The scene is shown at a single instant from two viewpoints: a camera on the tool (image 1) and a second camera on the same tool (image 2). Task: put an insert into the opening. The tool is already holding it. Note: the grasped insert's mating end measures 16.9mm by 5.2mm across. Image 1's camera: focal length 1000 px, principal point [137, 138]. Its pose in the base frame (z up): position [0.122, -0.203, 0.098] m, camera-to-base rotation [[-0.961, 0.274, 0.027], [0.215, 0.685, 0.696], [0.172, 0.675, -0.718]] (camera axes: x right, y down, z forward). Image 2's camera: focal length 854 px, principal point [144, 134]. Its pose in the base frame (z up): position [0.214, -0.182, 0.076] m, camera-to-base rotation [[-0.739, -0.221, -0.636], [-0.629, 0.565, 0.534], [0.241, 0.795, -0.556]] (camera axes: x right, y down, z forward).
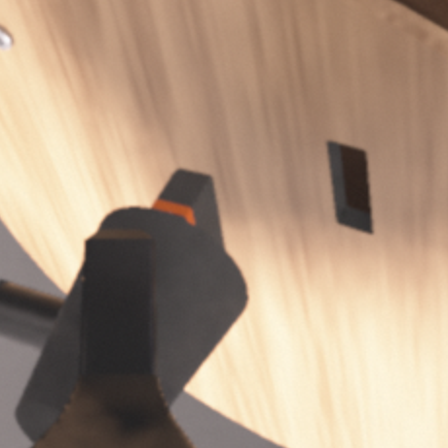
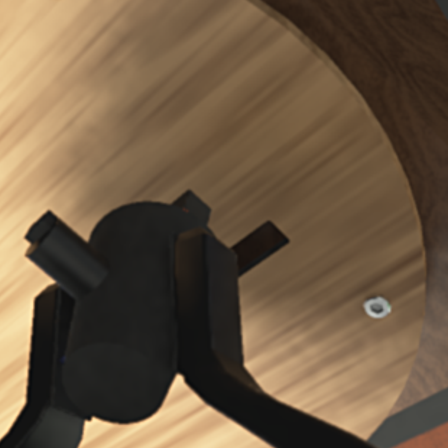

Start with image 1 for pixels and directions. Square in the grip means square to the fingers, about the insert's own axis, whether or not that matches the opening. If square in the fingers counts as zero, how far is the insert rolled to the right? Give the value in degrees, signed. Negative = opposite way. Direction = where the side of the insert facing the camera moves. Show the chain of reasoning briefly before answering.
Across its tip, its midline runs from [186, 209] to [220, 218]
Square in the fingers, that would run from [186, 207] to [220, 221]
So it's rolled about 14° to the left
=> -14

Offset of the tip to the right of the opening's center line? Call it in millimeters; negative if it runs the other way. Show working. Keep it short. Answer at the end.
Tip at [203, 214], opening at [350, 189]
Gap along the axis ≈ 11.8 mm
Pushed straight in, it lands at [245, 152]
Its miss has a component of 108.1 px to the left
Scale that way ≈ 7.47 px/mm
Offset = 108.1 / 7.47 = 14.5 mm
=> -14.5

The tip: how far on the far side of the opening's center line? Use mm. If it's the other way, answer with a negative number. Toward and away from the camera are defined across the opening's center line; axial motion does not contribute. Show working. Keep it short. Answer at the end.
Image 1: tip at [203, 214], opening at [350, 189]
Image 2: tip at [166, 226], opening at [245, 255]
Let g be the gap along the axis, d the offset away from image 1's camera, and s the offset to the right in image 1
s ≈ -14.5 mm
In image 1 it looks 12.6 mm out along the axis: 0.82 g + 0.57 d + 0.04 s = 12.6
In image 2 it looks -13.5 mm across the axis (right is positive): -0.8 d + 0.6 s = -13.5
Solving: g = 11.9 mm, d = 6.0 mm
=> +6.0

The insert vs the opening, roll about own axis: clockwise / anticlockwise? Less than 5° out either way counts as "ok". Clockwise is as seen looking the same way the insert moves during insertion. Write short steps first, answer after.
Across its tip, its midline runs from [186, 209] to [220, 218]
Matched to the opening, that would run from [186, 210] to [220, 218]
So it's rolled about 0°
=> ok

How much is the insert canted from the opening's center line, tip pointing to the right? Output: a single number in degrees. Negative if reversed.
-3

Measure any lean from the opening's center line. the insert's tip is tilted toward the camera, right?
no
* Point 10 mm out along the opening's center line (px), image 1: [317, 244]
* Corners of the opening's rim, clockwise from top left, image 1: [325, 139], [366, 150], [373, 235], [336, 223]
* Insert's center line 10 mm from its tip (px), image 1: [170, 268]
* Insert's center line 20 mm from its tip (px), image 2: [140, 303]
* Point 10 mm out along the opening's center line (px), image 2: [232, 288]
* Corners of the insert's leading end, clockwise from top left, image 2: [124, 242], [188, 188], [211, 208], [145, 261]
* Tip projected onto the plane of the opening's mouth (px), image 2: [187, 190]
